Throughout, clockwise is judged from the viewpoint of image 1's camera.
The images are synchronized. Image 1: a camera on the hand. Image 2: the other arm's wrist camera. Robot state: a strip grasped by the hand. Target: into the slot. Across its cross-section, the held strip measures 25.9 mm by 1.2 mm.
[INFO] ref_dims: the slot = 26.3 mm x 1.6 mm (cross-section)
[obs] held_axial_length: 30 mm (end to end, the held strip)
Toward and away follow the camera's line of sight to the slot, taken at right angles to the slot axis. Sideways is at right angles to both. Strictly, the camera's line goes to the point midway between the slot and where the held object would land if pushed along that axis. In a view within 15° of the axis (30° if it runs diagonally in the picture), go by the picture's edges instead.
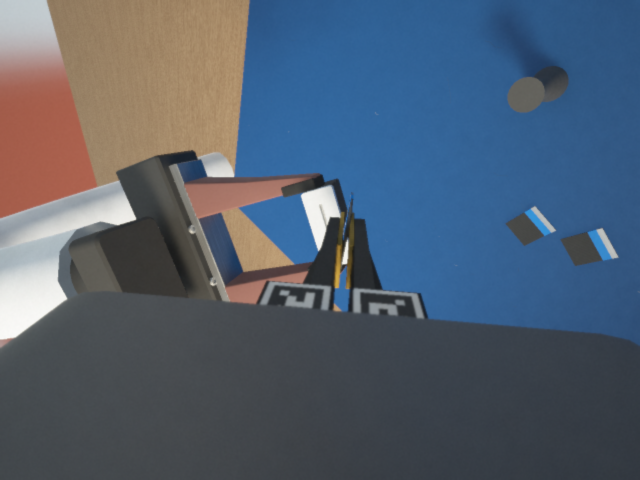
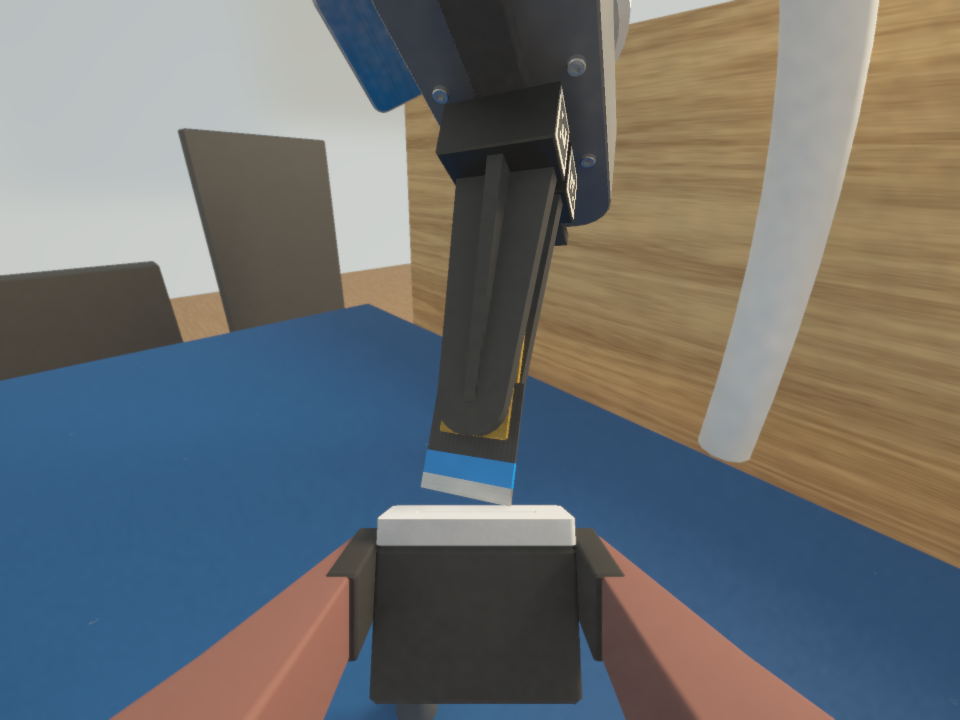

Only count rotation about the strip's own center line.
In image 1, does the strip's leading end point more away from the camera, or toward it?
Away
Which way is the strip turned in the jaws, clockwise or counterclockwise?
Clockwise
